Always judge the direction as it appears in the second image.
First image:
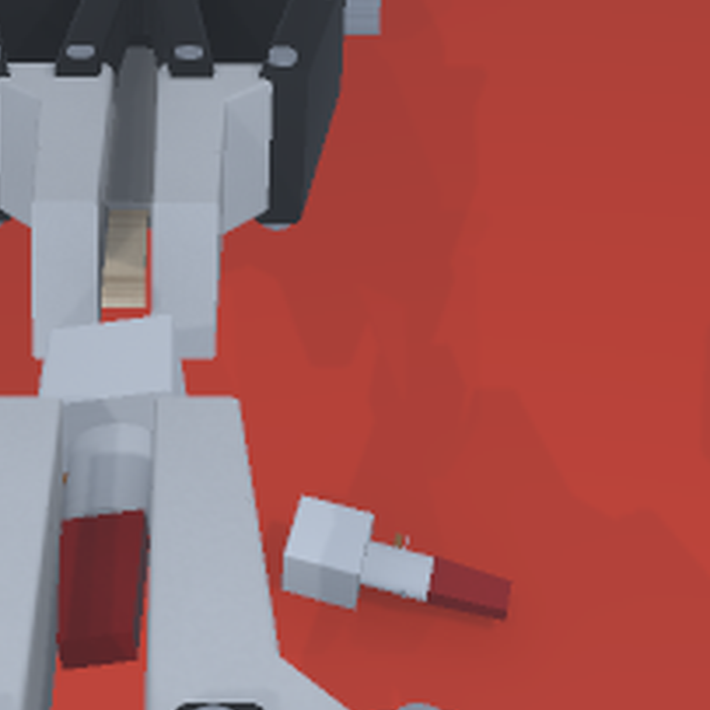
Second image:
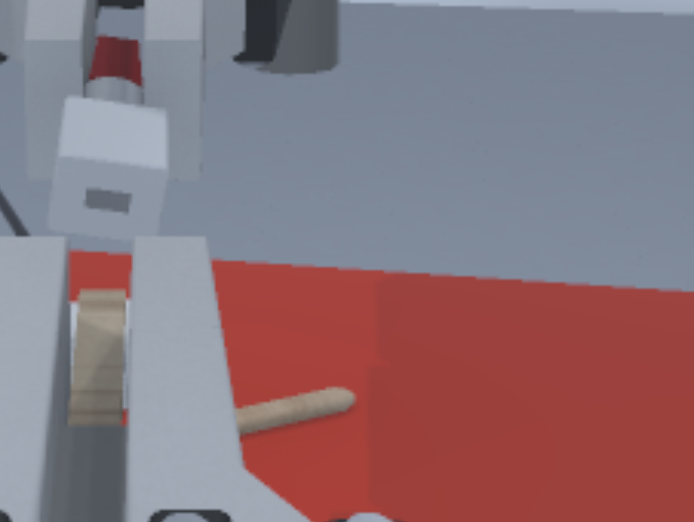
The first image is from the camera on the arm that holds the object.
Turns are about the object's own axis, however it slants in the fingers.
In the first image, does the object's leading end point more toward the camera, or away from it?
away
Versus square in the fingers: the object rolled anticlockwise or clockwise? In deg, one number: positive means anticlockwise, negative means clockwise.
-9
